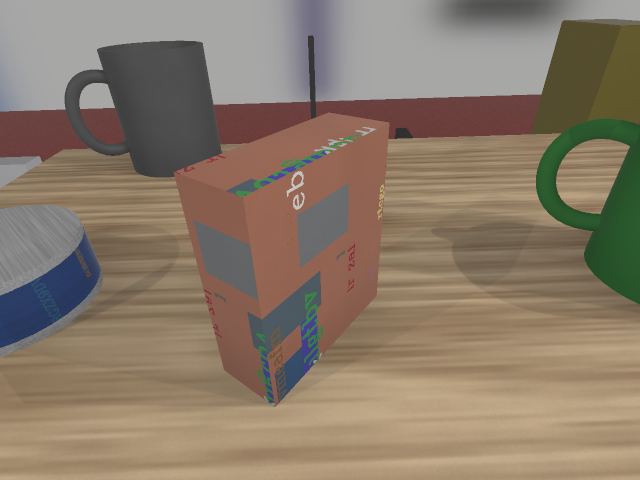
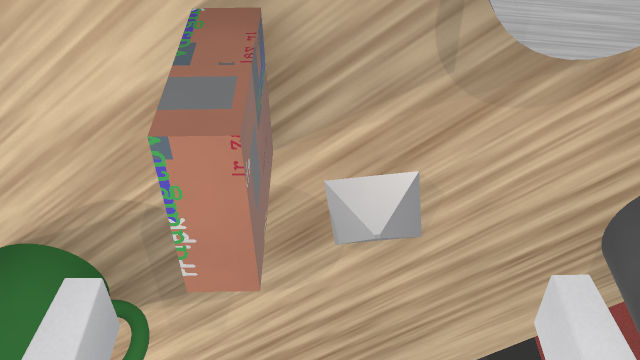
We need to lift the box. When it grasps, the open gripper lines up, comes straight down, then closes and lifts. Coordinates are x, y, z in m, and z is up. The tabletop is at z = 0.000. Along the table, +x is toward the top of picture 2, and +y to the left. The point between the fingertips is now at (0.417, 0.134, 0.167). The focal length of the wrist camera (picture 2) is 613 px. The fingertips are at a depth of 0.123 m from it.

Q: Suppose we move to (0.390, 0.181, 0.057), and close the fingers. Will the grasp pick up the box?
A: Yes

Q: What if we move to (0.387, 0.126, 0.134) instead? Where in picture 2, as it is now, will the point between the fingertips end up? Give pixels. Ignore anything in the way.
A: (354, 270)

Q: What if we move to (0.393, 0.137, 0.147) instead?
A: (315, 294)
